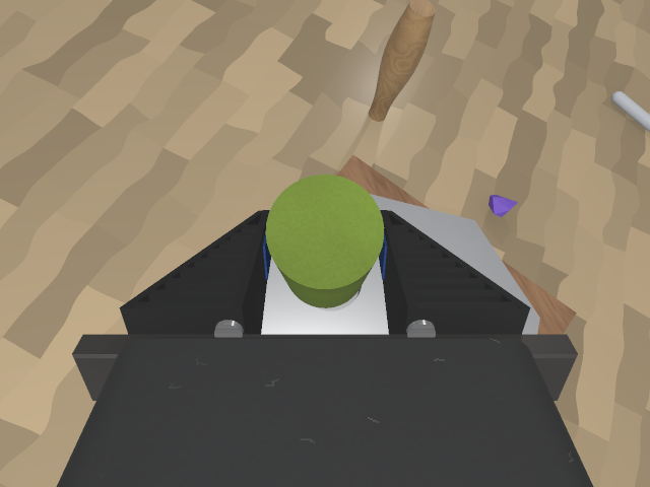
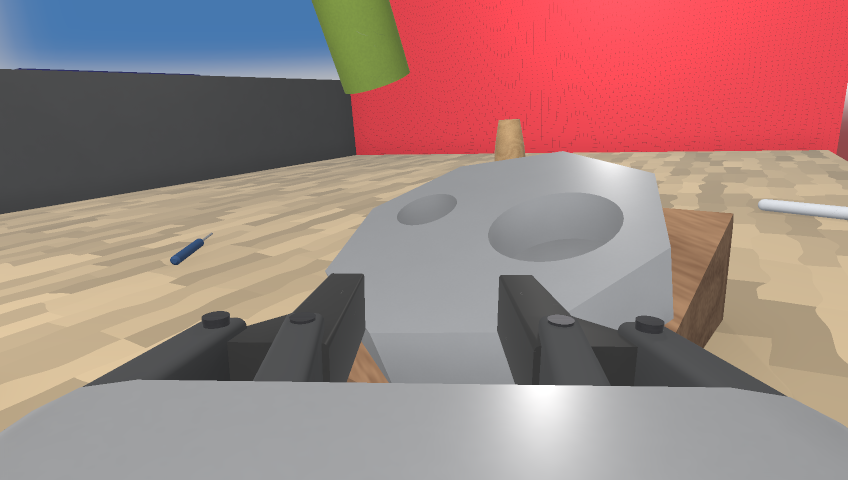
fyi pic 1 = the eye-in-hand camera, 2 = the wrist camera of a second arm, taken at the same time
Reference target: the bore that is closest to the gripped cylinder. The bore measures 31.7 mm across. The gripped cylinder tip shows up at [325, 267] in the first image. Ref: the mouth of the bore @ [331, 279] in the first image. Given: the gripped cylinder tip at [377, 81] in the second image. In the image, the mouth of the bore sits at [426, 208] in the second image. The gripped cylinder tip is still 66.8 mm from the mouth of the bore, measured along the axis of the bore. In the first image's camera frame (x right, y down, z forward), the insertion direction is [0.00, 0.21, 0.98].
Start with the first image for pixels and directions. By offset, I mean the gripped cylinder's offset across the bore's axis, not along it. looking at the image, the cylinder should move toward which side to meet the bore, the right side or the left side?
the right side

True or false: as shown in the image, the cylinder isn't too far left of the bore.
False

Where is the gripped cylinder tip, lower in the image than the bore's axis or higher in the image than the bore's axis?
lower

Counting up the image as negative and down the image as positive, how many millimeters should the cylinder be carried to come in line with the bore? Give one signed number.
-5 mm
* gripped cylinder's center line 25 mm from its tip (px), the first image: [325, 254]
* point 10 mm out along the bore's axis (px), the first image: [331, 276]
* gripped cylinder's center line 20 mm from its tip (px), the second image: [361, 33]
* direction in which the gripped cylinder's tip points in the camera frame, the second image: [0.28, 0.84, 0.47]
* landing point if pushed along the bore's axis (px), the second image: [420, 214]
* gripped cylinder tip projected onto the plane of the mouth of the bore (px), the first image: [325, 289]
